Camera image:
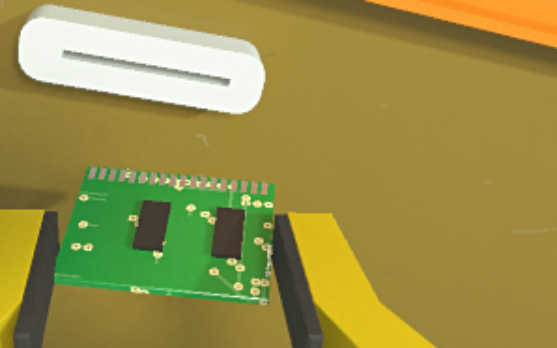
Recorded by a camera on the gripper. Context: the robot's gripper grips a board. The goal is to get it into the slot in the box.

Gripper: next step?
Swing the board's tail end 9° right and 12° towards the camera, pivoting on its leading end. Roll it 9° clockwise, as seen from its tail end. Shift the board 6.6 mm left and 12.5 mm towards the camera. Then guide it straight in.
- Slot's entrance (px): (147, 68)
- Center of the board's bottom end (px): (180, 177)
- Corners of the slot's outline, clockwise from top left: (62, 49), (230, 78), (228, 87), (61, 58)
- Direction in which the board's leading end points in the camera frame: [0.11, -0.69, 0.72]
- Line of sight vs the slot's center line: 19°
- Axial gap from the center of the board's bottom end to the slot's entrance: 29.2 mm
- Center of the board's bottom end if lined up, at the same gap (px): (145, 118)
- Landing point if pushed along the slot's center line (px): (177, 120)
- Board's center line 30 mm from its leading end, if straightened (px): (185, 257)
